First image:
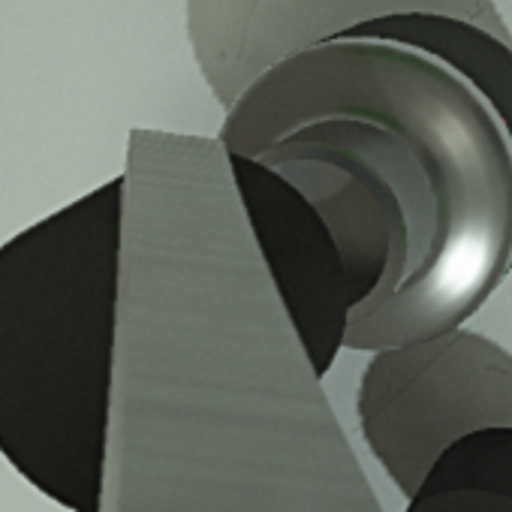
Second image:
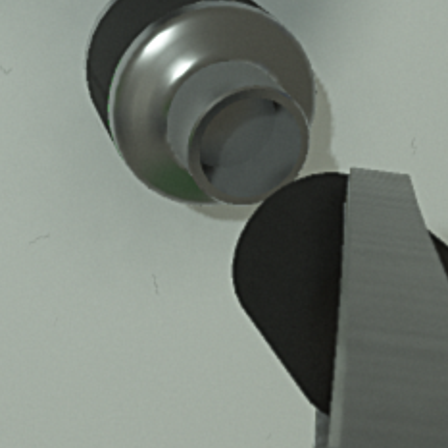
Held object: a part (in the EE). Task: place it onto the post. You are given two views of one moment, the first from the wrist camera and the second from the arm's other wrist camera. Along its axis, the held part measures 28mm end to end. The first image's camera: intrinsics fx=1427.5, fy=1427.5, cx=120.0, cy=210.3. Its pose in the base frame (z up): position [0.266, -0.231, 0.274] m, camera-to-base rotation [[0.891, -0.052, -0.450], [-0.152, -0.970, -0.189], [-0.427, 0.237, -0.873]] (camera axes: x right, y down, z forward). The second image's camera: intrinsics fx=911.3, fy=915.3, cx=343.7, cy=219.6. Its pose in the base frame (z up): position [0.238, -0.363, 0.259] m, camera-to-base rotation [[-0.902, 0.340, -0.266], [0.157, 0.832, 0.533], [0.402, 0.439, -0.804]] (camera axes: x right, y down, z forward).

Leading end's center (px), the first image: [213, 284]
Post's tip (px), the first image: [309, 237]
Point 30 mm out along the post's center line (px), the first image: [232, 300]
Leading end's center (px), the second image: [317, 256]
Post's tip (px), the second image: [251, 148]
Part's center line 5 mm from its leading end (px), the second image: [328, 268]
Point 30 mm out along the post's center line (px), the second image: [303, 209]
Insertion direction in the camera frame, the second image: [-0.40, -0.44, 0.80]
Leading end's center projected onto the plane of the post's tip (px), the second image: [248, 170]
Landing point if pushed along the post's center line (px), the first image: [317, 205]

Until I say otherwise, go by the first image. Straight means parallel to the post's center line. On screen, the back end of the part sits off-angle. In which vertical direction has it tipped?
Down

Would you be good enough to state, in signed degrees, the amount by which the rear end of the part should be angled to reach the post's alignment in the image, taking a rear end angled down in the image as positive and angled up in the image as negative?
-3°

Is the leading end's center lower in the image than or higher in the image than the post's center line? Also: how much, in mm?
4.8 mm higher

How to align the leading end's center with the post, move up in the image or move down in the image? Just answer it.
Down
